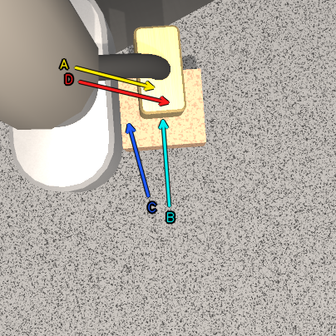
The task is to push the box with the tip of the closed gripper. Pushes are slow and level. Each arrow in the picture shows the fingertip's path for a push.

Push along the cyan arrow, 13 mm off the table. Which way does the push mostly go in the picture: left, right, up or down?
up

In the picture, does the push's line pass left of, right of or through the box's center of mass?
Through it

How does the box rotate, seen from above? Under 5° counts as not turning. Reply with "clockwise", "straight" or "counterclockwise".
straight
